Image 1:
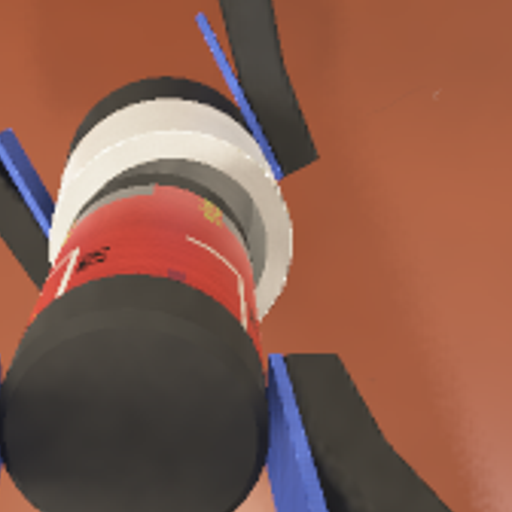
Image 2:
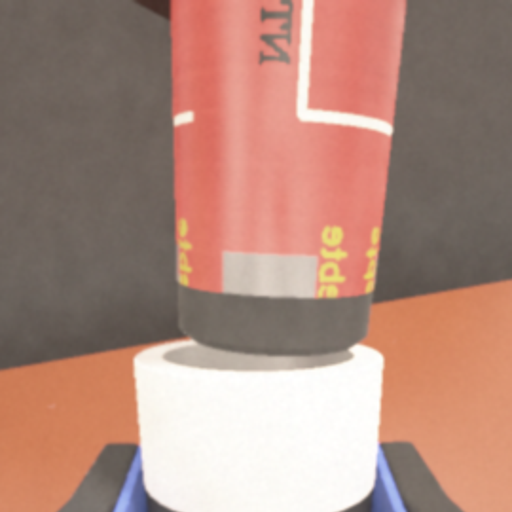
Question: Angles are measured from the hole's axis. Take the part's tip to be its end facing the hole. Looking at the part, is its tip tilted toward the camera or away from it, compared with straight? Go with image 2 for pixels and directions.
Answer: away
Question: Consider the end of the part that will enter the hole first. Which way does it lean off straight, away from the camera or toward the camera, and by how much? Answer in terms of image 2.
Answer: Away from the camera, 4°
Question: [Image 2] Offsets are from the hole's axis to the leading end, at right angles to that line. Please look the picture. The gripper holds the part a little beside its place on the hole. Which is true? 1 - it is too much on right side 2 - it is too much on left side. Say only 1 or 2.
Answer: 1
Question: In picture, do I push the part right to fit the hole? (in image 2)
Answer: No
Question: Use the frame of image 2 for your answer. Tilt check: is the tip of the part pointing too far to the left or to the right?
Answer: left
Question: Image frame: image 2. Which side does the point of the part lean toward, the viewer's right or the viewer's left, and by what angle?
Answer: The viewer's left, 2°
